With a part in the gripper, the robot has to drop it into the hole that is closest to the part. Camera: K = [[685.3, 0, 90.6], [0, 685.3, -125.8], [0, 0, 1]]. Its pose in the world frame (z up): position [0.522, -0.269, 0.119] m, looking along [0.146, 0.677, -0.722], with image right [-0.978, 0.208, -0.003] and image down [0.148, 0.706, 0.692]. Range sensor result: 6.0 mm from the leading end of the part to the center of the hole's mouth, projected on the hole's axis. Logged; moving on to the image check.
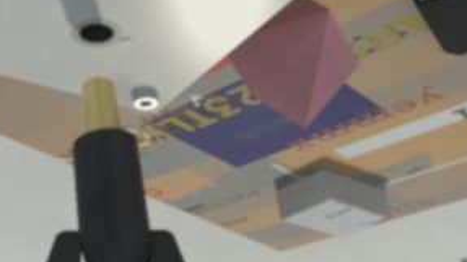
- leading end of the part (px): (97, 82)
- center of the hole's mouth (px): (96, 33)
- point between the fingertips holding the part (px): (114, 234)
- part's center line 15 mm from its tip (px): (107, 170)
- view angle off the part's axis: 57°
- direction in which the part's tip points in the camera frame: [-0.09, -0.64, 0.77]
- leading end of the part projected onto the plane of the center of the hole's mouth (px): (97, 51)
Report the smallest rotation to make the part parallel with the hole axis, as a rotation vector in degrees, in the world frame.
[-3, 6, 0]
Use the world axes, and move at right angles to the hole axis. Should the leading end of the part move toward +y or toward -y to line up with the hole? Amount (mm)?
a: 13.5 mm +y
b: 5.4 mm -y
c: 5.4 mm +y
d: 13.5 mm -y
b
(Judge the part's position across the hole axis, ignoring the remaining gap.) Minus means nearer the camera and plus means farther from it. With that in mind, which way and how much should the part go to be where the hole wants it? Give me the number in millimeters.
-5.5 mm
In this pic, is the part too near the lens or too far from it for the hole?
Too far
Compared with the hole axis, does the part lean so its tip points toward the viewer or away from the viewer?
away
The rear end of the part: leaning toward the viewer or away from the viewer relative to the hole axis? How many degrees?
4° toward
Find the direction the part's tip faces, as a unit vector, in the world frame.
[0.11, 0.05, -0.99]
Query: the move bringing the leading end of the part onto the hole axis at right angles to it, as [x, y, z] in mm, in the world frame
[-0.9, -5.4, 0.0]
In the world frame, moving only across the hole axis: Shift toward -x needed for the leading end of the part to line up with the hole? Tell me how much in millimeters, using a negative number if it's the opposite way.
0.9
